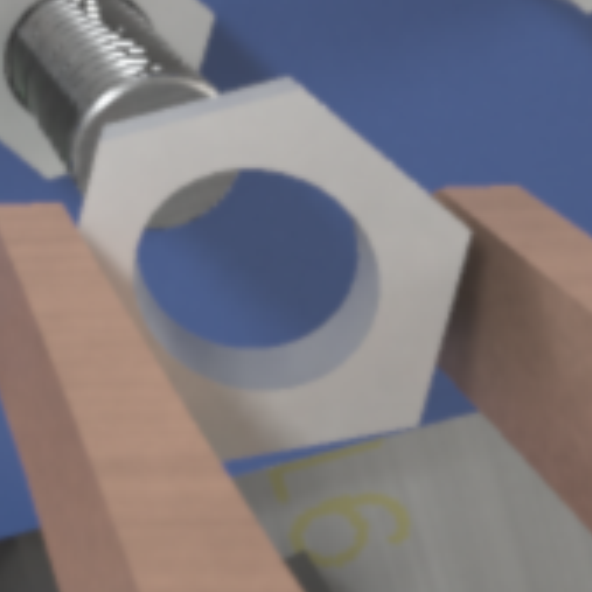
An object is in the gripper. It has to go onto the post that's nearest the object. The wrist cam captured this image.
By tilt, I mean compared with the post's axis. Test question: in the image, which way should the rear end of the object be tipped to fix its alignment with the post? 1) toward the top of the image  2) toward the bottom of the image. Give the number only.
2
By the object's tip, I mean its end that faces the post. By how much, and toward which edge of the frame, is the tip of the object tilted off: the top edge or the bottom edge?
13° toward the bottom edge
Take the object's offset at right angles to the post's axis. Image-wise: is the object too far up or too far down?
Too far down
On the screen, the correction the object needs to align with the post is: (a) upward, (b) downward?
(a) upward
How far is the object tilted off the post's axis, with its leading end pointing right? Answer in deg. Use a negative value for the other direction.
17
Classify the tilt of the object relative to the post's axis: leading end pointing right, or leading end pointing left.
right
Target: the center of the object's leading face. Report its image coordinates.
(244, 248)
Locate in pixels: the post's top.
(158, 155)
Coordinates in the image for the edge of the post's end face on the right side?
(239, 158)
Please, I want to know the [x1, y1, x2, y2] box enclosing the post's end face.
[78, 82, 239, 226]
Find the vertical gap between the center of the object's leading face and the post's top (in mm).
16.7 mm
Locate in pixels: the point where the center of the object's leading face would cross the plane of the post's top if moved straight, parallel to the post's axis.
(183, 174)
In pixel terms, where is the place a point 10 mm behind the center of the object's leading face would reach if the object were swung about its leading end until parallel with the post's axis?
(288, 302)
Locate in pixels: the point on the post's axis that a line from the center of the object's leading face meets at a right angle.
(216, 228)
